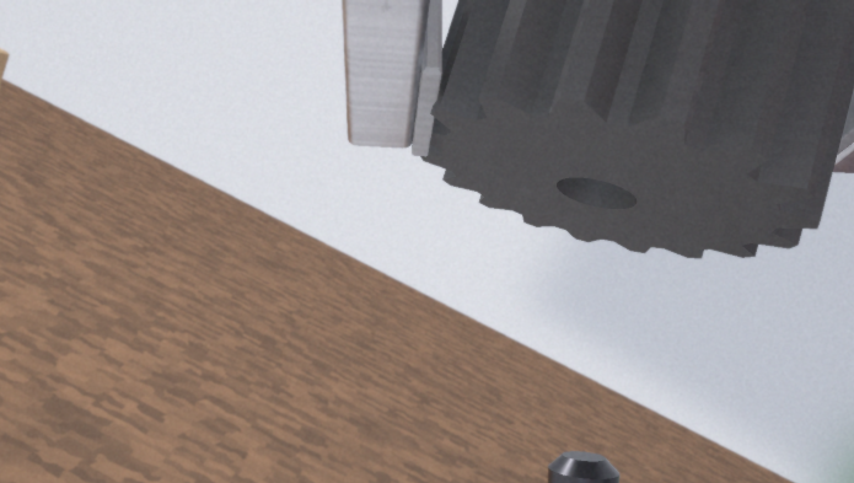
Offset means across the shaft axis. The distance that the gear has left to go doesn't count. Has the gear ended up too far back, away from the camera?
No
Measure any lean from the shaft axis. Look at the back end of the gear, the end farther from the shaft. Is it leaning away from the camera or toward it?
Away
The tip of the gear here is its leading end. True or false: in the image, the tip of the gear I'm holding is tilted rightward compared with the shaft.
False
